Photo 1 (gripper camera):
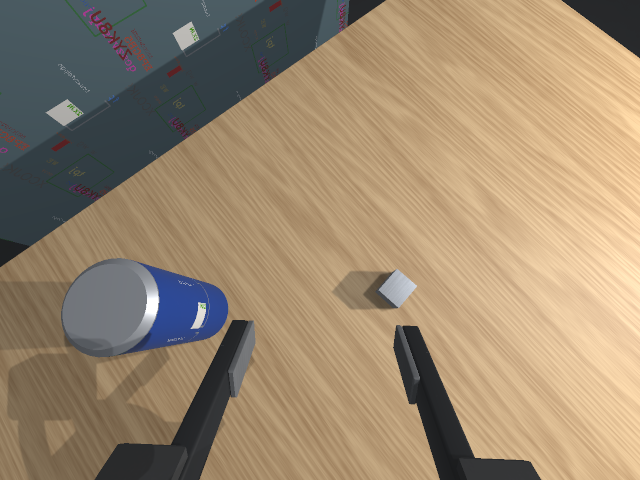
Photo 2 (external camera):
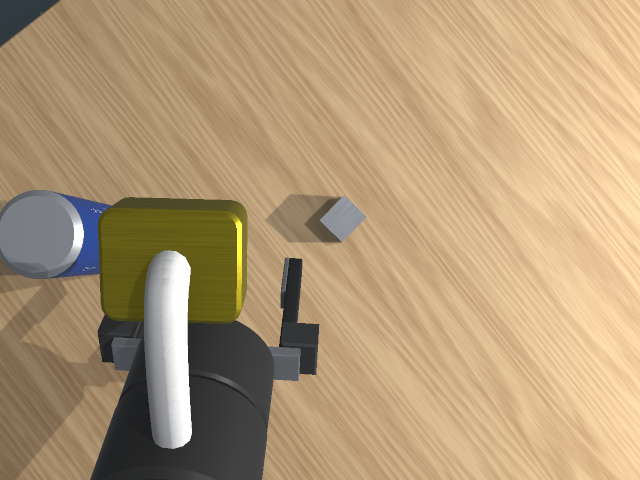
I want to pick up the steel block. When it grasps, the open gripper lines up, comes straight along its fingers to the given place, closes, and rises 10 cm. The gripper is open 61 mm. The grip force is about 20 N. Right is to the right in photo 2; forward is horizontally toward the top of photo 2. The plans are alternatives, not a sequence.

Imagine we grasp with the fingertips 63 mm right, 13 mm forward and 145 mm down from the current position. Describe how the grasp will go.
It slips out as the fingers close.

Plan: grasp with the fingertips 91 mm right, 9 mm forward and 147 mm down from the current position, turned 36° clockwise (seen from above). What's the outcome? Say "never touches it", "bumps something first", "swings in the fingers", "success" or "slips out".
bumps something first

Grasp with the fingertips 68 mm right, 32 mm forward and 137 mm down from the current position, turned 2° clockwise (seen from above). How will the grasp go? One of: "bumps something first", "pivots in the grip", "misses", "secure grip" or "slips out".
slips out

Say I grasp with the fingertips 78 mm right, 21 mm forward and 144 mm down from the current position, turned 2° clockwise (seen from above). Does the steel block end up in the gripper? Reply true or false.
false

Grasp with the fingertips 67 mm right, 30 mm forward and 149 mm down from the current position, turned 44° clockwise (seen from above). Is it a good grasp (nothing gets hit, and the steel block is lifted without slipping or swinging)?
Yes

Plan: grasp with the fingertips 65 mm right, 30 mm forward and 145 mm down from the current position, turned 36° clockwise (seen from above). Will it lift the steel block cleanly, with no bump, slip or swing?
Yes.

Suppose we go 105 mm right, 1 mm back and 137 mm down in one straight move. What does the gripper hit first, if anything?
Nothing

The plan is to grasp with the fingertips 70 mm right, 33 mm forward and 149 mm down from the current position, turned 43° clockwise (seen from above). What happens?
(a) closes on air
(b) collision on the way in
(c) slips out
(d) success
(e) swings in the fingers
d

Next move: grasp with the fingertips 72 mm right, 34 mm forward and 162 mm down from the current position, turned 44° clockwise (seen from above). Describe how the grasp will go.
A finger hits the table on the way in.

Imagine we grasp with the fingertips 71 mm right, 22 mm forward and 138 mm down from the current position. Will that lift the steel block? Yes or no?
No
